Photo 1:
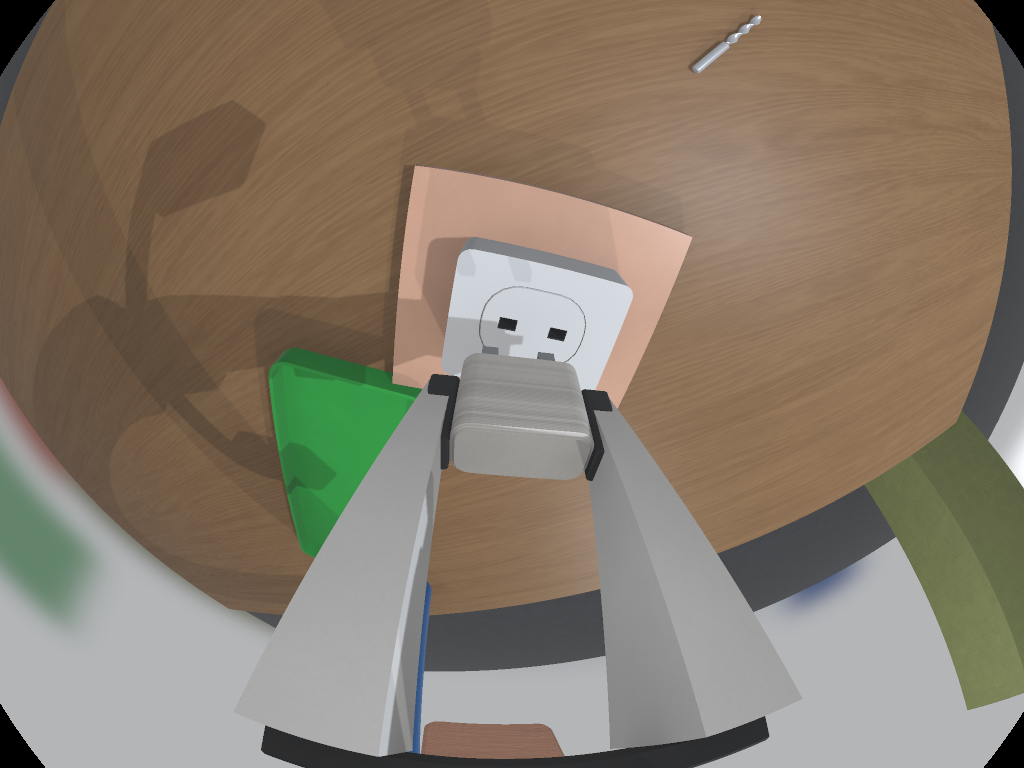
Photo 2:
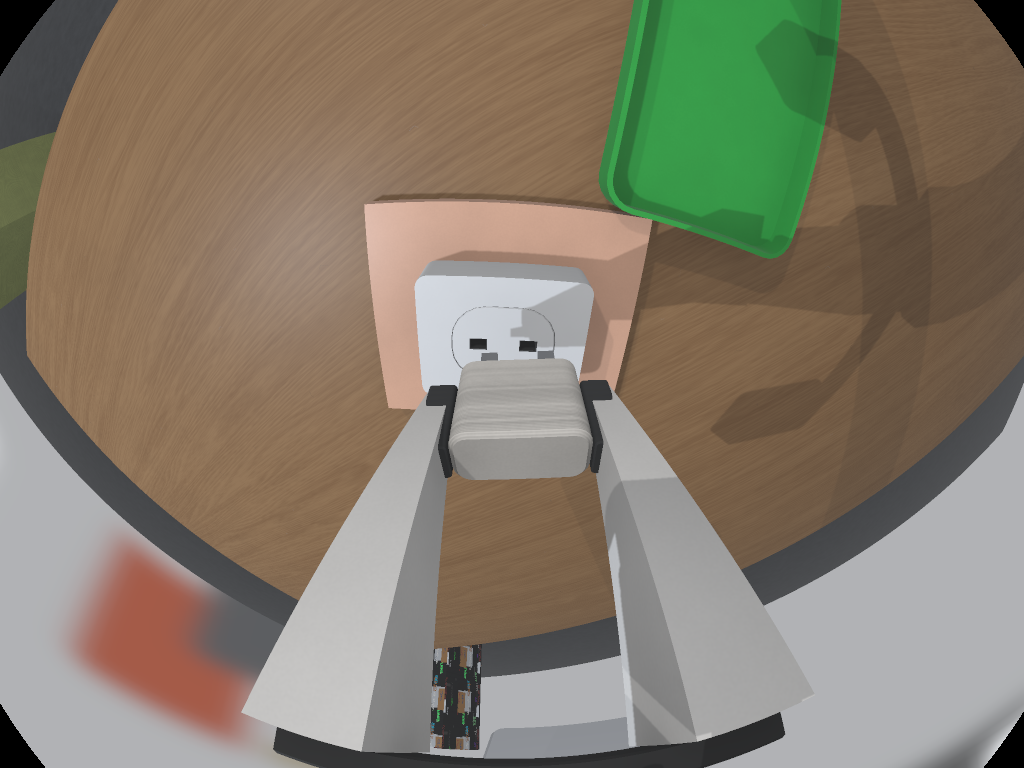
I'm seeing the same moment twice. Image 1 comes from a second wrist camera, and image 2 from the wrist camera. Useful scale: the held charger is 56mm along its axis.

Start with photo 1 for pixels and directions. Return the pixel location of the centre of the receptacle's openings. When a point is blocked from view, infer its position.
(532, 329)

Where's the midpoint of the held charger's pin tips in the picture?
(517, 353)

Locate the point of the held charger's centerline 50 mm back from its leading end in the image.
(520, 441)

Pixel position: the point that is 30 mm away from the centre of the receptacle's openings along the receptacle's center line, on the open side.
(536, 367)

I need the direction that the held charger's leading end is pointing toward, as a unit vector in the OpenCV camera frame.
[-0.01, -0.59, 0.81]

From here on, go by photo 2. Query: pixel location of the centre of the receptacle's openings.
(503, 345)

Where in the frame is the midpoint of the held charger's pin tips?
(517, 355)

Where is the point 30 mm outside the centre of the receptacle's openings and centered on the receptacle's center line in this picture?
(501, 384)

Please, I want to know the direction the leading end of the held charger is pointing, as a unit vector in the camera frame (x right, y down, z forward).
[-0.01, -0.59, 0.81]

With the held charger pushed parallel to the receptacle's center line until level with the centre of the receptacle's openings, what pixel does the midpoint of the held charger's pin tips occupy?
(517, 337)

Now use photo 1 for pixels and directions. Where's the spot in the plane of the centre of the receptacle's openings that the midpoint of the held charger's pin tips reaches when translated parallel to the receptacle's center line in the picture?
(517, 335)

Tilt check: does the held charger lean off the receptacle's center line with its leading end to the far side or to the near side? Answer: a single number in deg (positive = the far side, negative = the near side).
0.0

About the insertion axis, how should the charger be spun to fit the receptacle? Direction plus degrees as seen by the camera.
CW 5.5°

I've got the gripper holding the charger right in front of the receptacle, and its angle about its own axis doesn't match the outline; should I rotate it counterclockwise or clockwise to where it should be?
Rotate it 5.5° clockwise.

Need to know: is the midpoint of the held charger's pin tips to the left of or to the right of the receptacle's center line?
Left

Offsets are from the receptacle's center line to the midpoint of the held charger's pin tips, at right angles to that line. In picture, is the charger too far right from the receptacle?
No

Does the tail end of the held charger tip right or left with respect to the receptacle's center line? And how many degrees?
0.0°

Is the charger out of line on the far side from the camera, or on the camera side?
On the far side from the camera, 2.3 mm.

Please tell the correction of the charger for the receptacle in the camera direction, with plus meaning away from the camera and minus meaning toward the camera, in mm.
-2.3 mm
